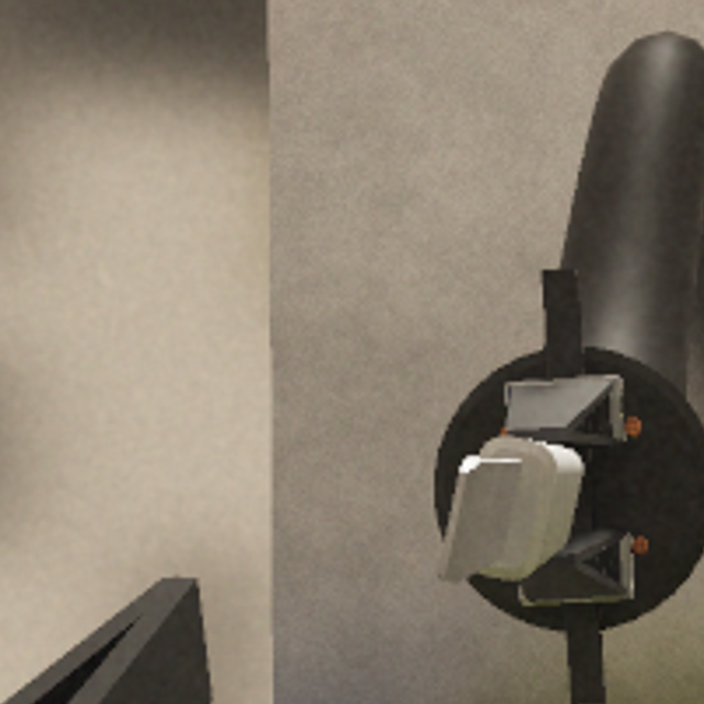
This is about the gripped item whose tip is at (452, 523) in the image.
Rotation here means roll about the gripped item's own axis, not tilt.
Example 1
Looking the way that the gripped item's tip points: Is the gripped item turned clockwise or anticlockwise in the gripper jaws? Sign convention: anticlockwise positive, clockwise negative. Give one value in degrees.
16
